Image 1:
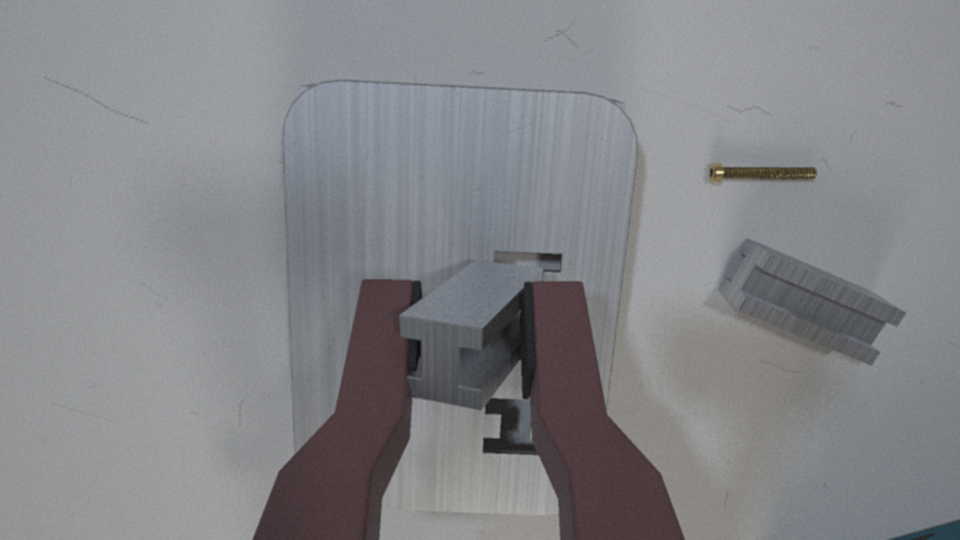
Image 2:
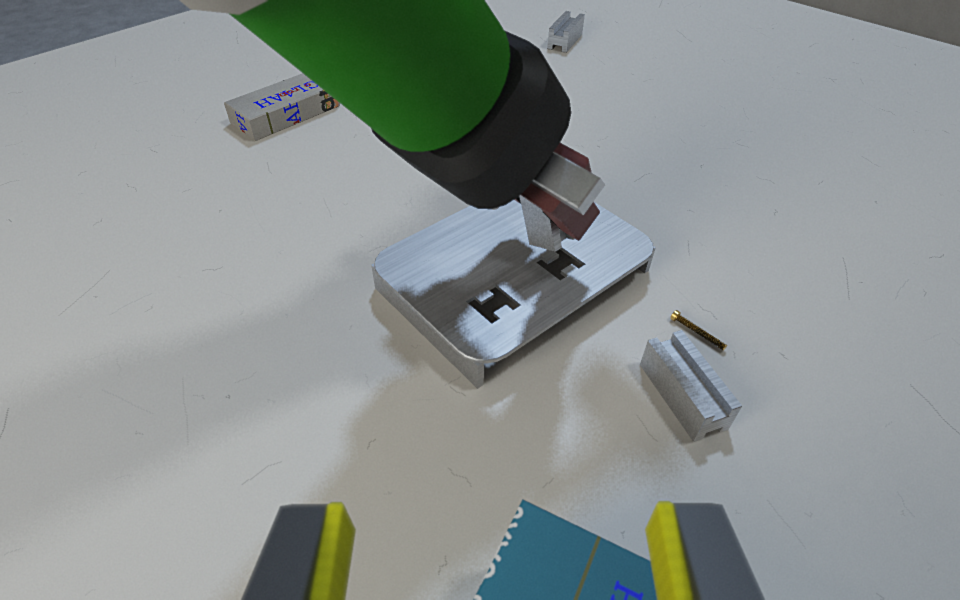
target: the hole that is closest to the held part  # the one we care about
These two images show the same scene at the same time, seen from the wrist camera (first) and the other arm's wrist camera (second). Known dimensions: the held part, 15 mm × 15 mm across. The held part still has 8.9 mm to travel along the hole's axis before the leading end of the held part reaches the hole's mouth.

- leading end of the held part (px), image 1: [508, 296]
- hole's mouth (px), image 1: [526, 284]
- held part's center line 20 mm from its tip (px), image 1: [475, 328]
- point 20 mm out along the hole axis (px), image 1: [533, 317]
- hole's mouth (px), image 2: [560, 262]
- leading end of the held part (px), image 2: [554, 240]
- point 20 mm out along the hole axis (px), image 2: [565, 225]
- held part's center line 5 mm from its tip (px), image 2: [552, 230]
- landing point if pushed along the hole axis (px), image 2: [552, 256]
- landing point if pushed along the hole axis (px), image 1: [506, 283]

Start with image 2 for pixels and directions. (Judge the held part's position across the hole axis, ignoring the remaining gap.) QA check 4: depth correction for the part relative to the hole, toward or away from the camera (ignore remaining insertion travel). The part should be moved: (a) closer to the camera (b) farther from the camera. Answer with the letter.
a

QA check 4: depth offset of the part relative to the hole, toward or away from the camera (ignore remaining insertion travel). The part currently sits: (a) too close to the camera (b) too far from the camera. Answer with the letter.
b

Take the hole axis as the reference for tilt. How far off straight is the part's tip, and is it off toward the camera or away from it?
14°, toward the camera

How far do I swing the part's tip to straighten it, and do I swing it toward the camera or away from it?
14°, away from the camera

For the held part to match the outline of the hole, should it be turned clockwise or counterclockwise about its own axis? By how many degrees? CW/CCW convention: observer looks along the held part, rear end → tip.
clockwise, 2 degrees

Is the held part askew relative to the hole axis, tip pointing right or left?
right

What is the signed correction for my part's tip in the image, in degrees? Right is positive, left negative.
-16°

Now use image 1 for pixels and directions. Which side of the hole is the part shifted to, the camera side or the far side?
The camera side, 1.1 mm.

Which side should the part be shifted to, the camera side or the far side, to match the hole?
The far side, 1.1 mm.
